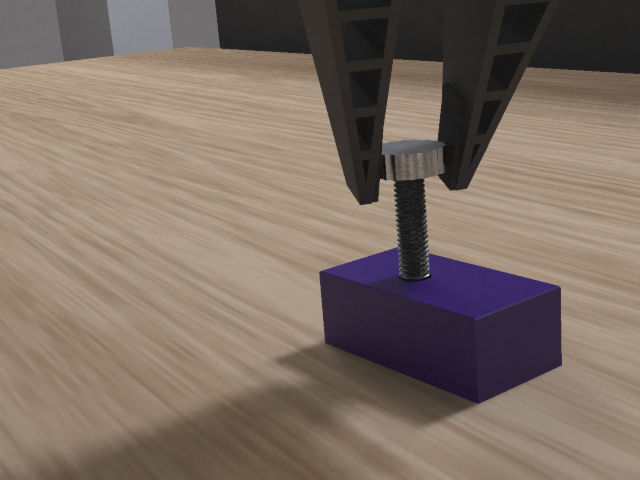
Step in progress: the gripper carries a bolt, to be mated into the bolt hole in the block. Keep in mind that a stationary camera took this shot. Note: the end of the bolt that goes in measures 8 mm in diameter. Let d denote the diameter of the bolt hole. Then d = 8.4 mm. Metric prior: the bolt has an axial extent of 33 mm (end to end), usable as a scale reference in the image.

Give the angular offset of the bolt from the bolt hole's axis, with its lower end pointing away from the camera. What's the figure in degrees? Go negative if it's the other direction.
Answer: 0.1

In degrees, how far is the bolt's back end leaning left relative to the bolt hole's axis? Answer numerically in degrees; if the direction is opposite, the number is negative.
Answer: 0.4
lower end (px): (414, 275)
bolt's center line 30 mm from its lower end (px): (407, 159)
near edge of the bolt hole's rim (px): (415, 281)
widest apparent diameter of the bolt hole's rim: 33 px
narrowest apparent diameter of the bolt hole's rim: 10 px
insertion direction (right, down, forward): [0.08, 0.96, 0.27]
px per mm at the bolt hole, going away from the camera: 1.2

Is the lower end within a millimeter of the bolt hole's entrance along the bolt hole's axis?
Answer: yes
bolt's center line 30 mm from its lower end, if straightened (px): (408, 159)
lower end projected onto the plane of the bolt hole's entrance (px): (414, 276)
